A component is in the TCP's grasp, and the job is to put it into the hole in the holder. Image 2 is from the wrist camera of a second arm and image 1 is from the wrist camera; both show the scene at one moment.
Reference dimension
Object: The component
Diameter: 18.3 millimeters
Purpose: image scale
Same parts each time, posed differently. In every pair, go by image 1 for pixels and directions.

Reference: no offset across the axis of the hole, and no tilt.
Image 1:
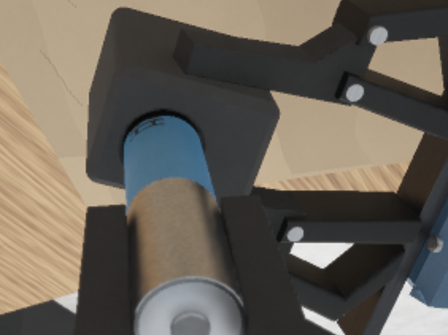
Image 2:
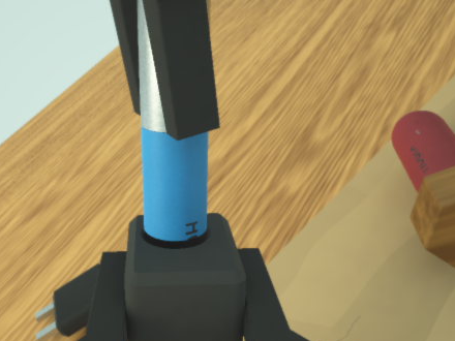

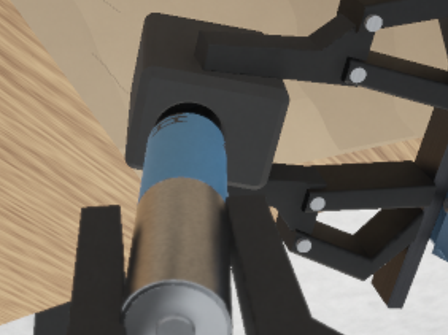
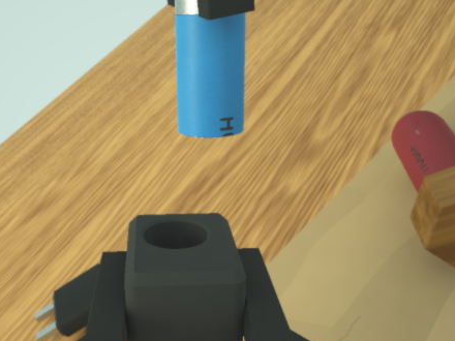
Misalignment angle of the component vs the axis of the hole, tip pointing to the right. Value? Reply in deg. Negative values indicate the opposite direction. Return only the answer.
3
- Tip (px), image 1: [186, 148]
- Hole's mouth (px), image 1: [188, 135]

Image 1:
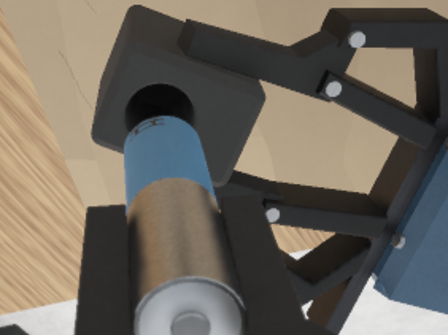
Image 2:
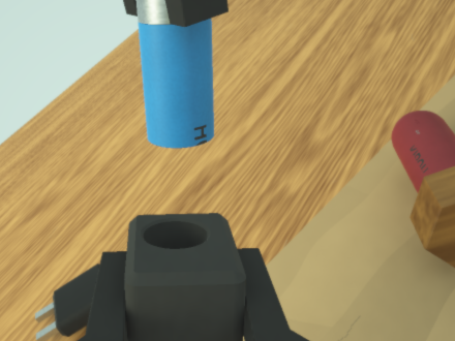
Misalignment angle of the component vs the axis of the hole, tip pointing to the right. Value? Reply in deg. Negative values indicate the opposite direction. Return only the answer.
-2
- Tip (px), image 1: [162, 151]
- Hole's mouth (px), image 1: [159, 118]

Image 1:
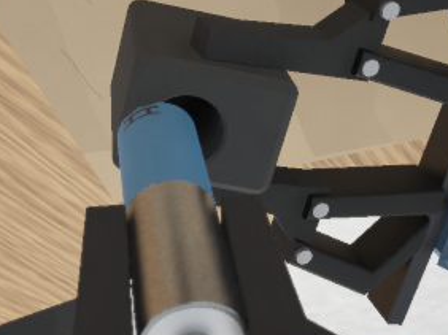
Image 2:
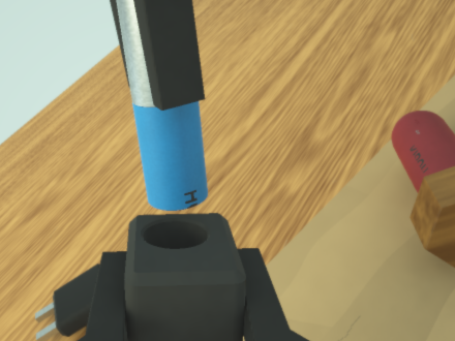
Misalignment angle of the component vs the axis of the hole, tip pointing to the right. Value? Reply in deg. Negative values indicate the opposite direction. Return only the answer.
-1
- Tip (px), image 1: [156, 136]
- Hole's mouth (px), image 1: [185, 132]

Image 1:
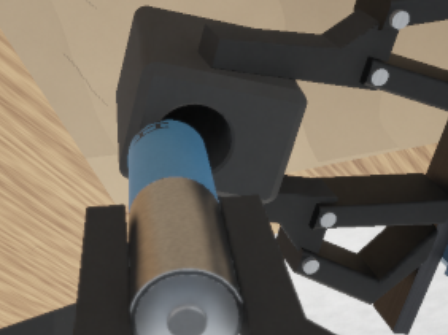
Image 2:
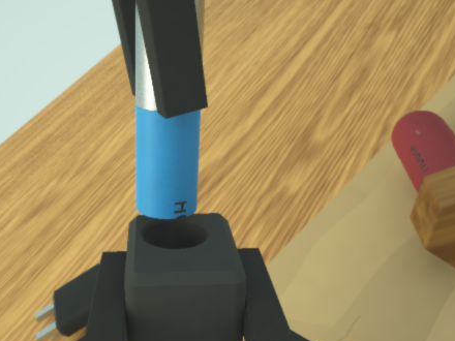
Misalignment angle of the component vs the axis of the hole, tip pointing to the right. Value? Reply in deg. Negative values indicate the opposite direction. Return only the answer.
1
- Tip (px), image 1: [167, 155]
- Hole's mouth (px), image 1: [192, 142]
